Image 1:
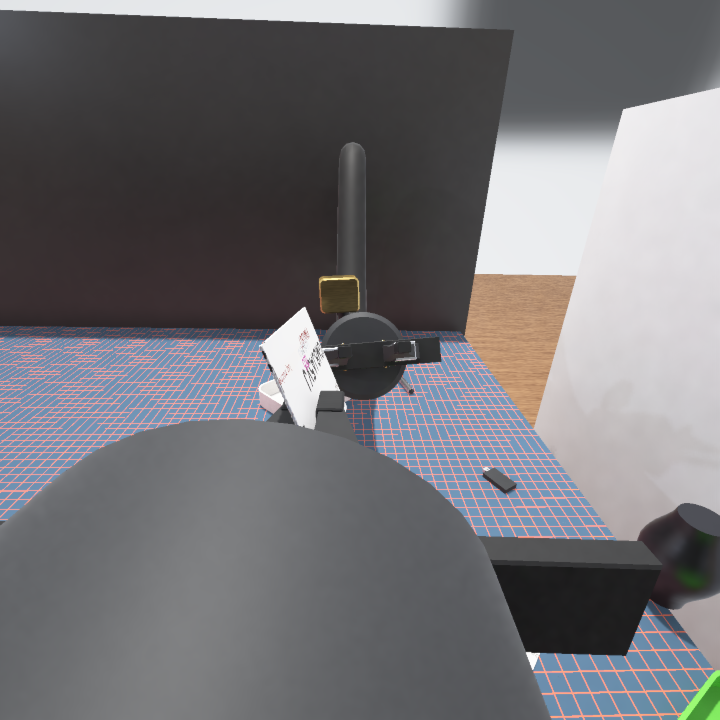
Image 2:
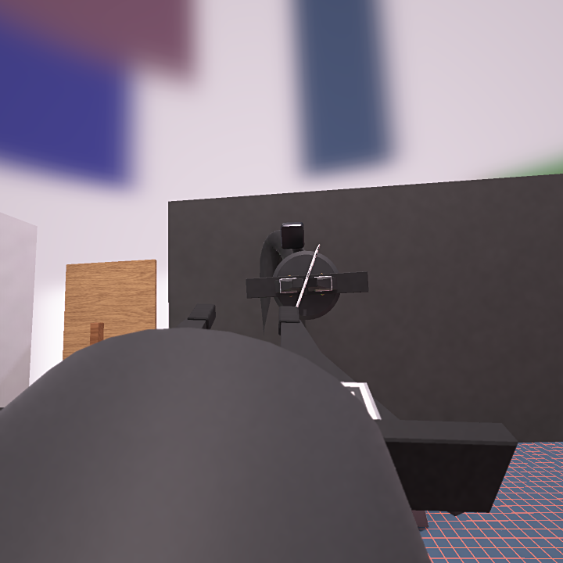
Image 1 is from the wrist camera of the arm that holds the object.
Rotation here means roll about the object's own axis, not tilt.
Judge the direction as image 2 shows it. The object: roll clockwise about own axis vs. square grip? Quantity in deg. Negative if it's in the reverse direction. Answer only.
22.7
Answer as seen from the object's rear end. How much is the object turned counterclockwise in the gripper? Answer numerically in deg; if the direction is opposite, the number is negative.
22.7
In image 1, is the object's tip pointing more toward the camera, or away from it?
Away
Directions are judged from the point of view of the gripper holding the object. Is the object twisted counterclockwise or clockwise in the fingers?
Counterclockwise
